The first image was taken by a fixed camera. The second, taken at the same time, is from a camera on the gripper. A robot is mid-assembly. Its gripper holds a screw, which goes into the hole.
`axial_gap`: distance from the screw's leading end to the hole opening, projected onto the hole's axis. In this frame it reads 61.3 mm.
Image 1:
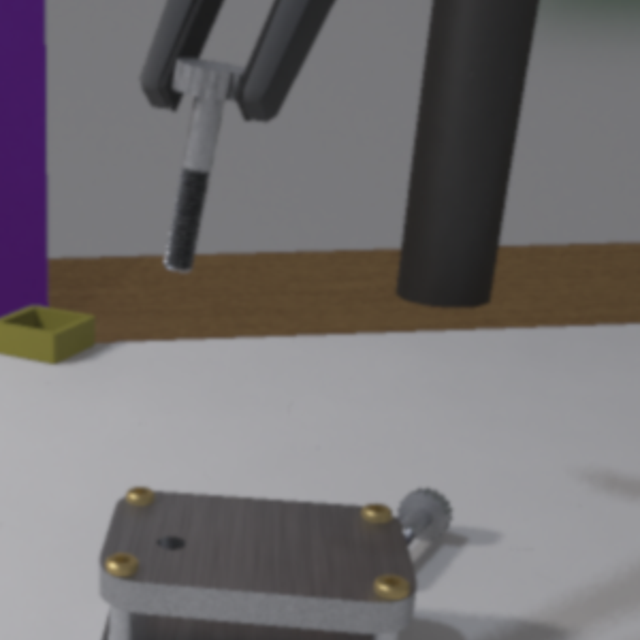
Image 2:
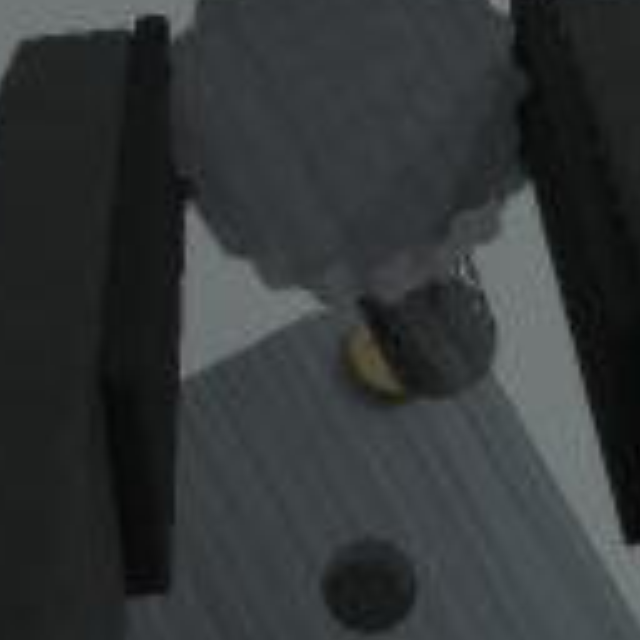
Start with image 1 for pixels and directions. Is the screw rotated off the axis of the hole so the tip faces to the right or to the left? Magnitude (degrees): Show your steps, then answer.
Tip at [178, 267]
30 mm back along its center line: [206, 113]
If it were straight, that would be at [183, 110]
The difference has a component of 22.9 px to the right
At about 5.35 px/mm, that's 22.9 / 5.35 = 4.3 mm
Its upper end leans asin(4.3 / 30) = 8° that way, so its tip points to the left
=> left, 8°

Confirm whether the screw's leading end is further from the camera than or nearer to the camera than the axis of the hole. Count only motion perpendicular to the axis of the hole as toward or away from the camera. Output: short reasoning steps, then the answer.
Tip at [178, 267], hole at [171, 543]
Gap along the axis ≈ 61.3 mm
Pushed straight in, it lands at [167, 540]
Its miss has a component of 2.2 px further from the camera
Scale that way ≈ 2.09 px/mm
Offset = 2.2 / 2.09 = 1.1 mm
=> further

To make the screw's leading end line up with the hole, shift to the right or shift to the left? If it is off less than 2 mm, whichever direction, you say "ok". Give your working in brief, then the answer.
Tip at [178, 267], hole at [171, 543]
Gap along the axis ≈ 61.3 mm
Pushed straight in, it lands at [167, 540]
Its miss has a component of 4.3 px to the left
Scale that way ≈ 4.55 px/mm
Offset = 4.3 / 4.55 = 0.9 mm
=> ok

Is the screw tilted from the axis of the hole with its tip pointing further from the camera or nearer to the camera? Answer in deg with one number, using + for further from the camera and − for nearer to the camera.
4
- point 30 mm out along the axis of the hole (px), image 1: [176, 415]
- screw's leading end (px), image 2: [440, 342]
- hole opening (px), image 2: [369, 585]
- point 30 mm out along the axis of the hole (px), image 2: [387, 481]
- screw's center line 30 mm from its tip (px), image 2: [368, 161]
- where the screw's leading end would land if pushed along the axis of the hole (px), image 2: [389, 591]

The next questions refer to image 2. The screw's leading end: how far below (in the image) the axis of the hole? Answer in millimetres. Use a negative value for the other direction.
0.4

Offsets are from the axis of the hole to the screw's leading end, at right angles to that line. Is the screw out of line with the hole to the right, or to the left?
right

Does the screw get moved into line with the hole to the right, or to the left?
left
